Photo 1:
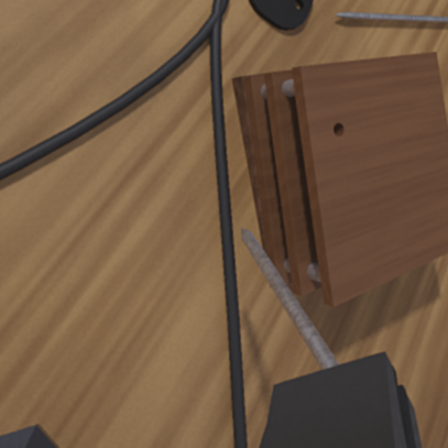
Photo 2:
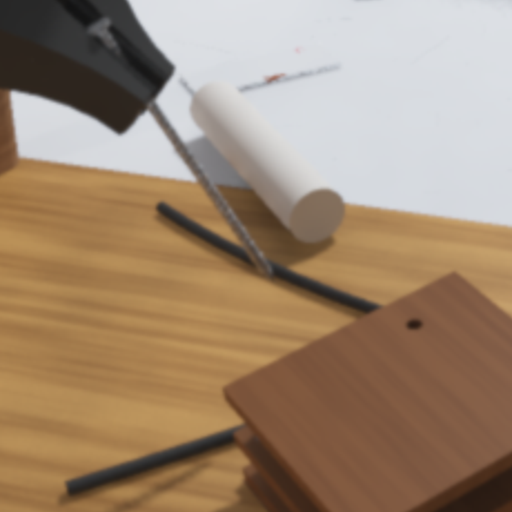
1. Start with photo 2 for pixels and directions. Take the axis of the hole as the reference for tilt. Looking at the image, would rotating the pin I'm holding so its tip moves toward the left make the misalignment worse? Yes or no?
No
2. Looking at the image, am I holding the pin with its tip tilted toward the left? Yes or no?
No
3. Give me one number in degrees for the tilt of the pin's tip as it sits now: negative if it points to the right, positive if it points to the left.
-20.9°
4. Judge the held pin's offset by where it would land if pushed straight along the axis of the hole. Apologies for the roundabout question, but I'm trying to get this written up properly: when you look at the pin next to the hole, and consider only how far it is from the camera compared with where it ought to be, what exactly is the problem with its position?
It's too far from the camera
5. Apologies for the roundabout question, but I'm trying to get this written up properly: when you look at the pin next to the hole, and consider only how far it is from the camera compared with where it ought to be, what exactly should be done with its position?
Move it closer to the camera
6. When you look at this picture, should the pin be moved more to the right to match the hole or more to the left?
right
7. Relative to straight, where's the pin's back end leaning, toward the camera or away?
It's leaning away from the camera.
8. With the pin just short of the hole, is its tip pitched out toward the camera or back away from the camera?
Out toward the camera
